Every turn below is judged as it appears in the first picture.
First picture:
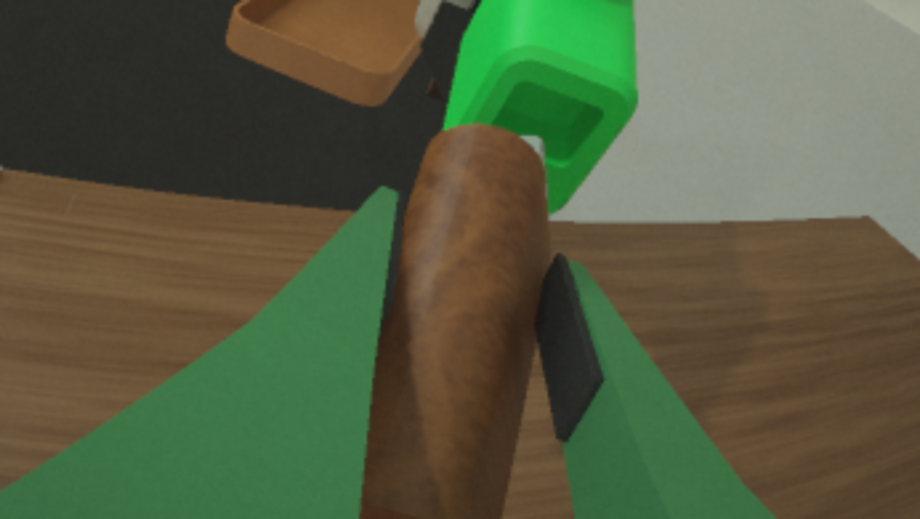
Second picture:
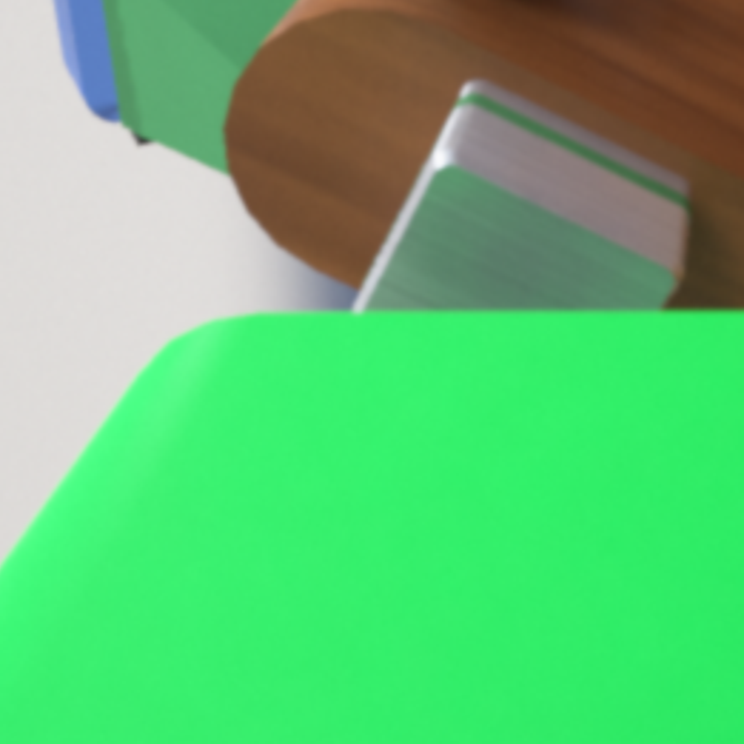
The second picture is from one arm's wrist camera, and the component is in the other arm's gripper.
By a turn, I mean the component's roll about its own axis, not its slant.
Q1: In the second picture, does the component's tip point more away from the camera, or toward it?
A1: toward

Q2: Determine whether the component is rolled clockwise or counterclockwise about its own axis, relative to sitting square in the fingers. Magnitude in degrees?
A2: counterclockwise, 28°
